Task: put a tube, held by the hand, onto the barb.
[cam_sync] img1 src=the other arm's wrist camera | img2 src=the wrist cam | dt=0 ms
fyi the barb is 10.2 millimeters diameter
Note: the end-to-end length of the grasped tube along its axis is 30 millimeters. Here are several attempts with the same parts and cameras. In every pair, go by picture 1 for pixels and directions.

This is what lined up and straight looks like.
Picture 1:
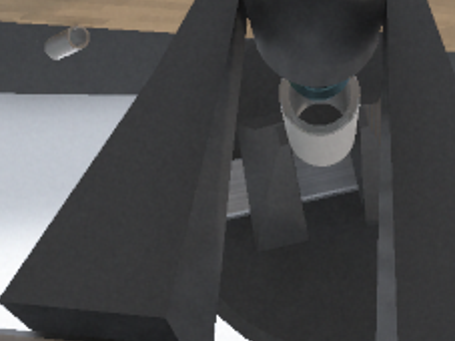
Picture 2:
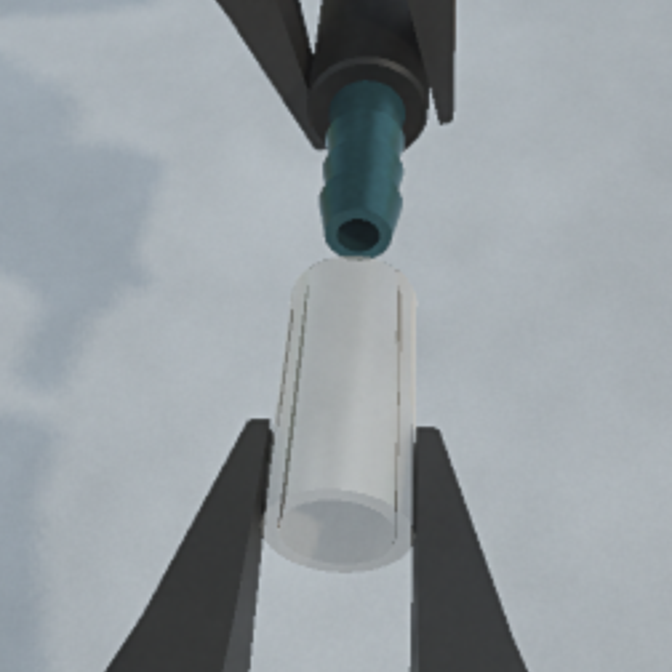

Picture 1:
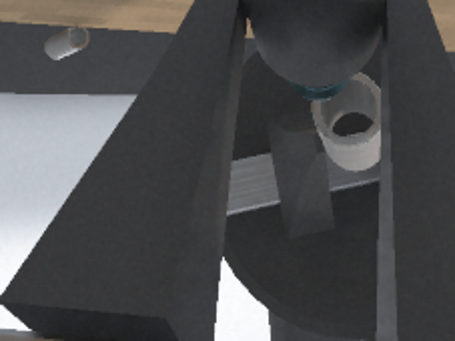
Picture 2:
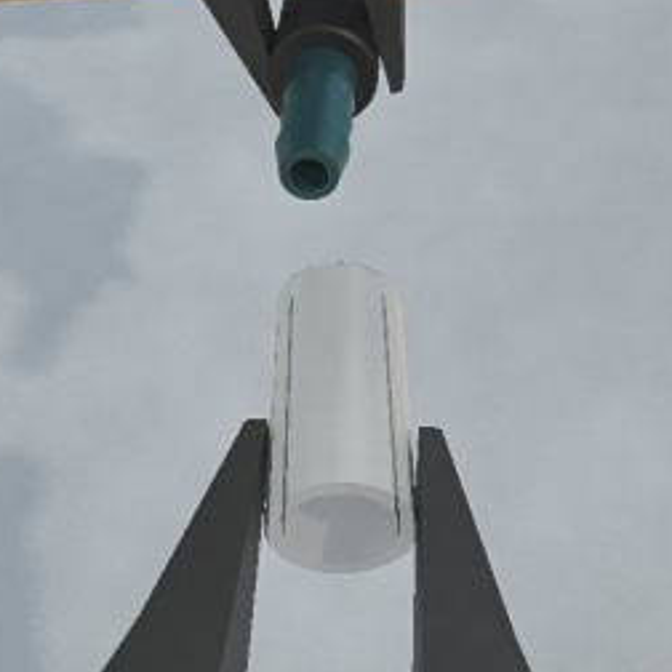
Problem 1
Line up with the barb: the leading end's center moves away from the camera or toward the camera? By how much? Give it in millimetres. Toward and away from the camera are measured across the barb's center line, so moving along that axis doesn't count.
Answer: 1 mm toward
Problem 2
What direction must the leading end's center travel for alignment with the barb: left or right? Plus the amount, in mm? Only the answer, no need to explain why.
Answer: 5 mm left

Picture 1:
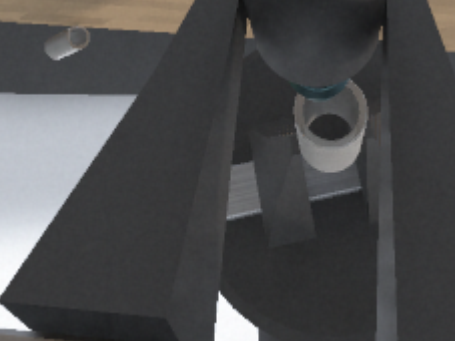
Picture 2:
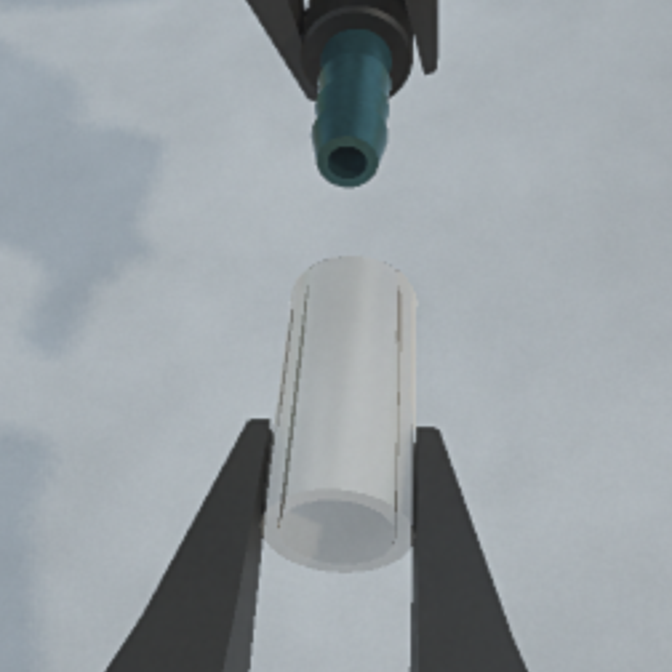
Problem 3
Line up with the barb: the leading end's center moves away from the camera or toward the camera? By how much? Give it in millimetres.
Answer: 0 mm
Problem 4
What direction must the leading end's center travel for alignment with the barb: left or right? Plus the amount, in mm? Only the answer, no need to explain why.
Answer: 2 mm left

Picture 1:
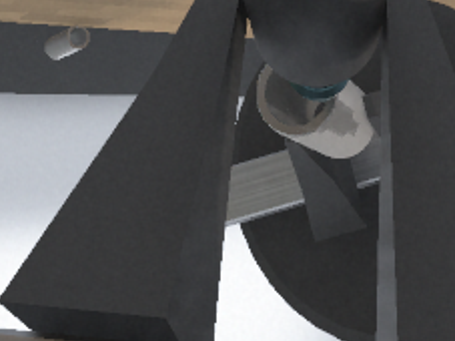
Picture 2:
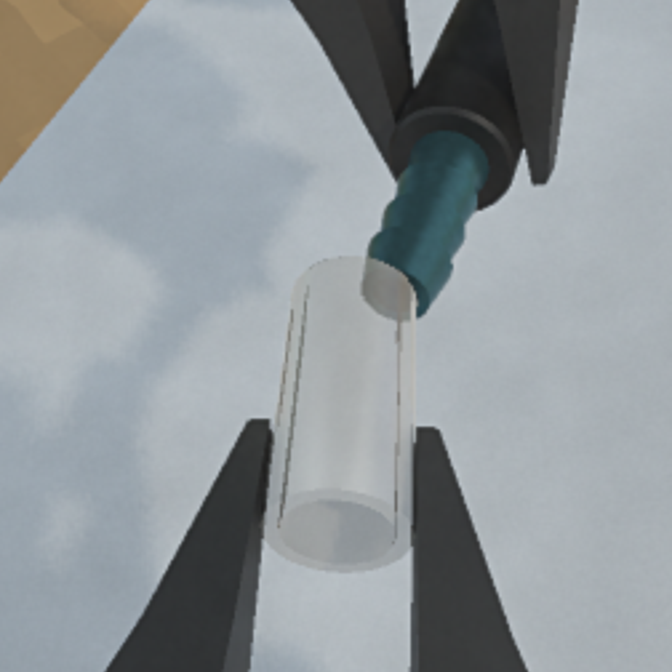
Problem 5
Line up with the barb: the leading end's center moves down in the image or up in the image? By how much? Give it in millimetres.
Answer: 2 mm up
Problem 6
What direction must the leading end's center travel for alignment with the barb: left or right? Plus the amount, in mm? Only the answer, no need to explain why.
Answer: 4 mm right
